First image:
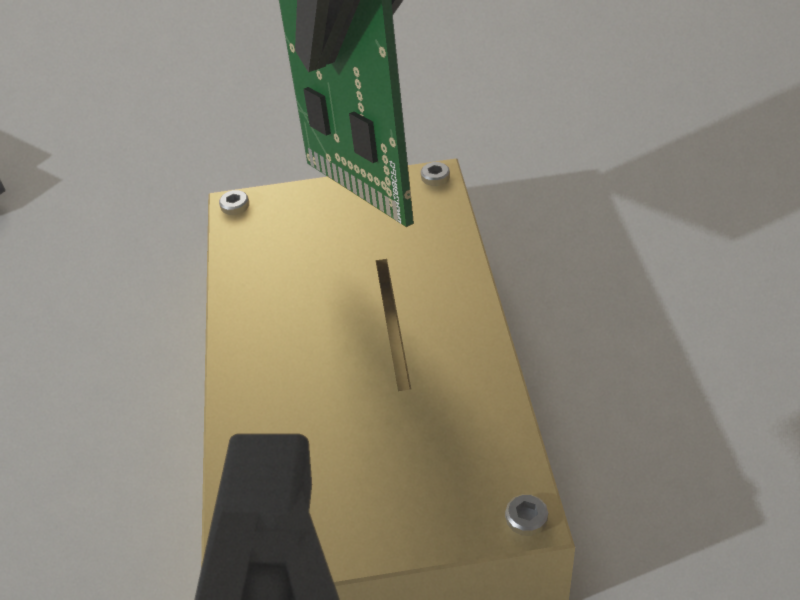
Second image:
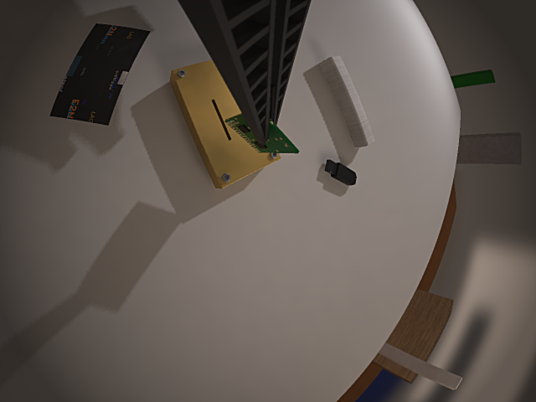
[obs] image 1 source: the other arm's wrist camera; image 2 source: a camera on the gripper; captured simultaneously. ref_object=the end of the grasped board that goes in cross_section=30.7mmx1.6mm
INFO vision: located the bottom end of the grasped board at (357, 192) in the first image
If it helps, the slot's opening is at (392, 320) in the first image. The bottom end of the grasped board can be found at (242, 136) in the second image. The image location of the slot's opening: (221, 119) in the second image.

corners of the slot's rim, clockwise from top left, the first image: (375, 260), (387, 258), (411, 389), (398, 391)
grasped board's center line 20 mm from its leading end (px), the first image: (342, 85)
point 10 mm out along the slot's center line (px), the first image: (387, 278)
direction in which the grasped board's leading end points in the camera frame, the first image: [0.10, 0.80, 0.59]
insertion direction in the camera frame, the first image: [0.07, 0.70, 0.71]
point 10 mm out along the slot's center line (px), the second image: (225, 114)
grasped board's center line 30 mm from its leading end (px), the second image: (269, 132)
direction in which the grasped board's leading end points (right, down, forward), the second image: [-0.54, -0.20, 0.82]
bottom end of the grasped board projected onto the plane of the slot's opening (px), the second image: (234, 141)
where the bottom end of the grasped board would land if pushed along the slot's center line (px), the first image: (365, 254)

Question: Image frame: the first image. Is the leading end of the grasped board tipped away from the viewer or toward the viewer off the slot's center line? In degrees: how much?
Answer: toward, 8.8°

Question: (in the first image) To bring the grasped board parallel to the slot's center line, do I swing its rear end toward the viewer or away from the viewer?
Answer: toward

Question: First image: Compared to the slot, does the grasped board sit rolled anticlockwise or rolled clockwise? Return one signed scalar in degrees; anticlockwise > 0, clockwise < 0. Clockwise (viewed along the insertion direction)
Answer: +29.3

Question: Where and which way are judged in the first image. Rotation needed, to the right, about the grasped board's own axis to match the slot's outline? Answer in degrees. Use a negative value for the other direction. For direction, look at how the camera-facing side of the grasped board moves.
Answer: -29.3

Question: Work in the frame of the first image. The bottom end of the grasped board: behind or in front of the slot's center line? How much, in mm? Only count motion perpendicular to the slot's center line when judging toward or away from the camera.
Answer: behind, 17.5 mm

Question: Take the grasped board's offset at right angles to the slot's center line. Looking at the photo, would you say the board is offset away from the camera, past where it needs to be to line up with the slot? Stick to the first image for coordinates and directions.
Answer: Yes
